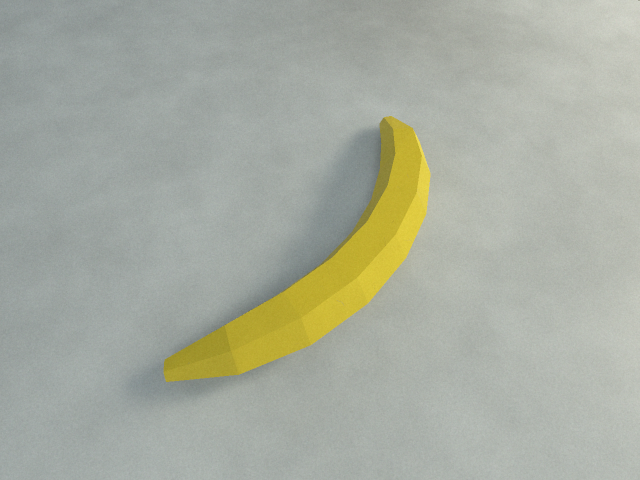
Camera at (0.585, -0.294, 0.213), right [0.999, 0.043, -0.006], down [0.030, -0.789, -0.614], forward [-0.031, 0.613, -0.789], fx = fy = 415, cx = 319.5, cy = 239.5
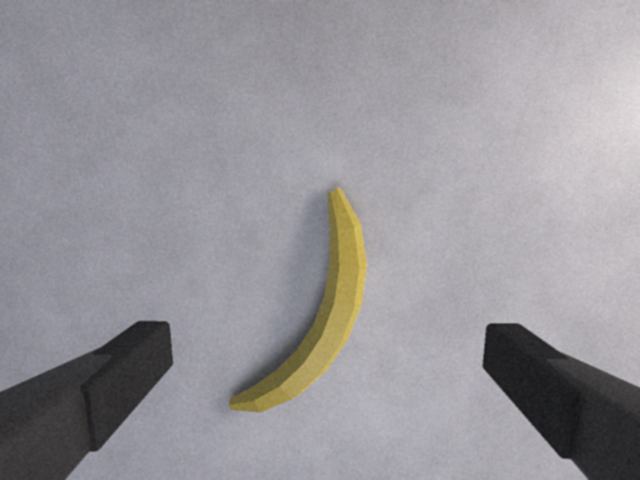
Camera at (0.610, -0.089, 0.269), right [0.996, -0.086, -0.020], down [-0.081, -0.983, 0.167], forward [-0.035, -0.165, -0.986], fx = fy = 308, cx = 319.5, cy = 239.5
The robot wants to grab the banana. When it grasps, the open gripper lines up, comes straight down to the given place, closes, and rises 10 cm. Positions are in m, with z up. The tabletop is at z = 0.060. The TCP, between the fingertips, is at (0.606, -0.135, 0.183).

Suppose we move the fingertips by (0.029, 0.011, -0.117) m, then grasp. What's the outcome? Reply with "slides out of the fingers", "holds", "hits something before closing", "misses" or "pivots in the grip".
holds

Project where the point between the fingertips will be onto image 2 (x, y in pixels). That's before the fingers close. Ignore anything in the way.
(368, 238)

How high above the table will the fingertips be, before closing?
0.006 m

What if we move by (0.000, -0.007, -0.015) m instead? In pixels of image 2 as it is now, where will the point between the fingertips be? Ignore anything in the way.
(328, 340)

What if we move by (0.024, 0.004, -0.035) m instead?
(383, 287)

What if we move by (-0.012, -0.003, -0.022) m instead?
(295, 326)

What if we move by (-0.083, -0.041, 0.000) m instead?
(87, 477)
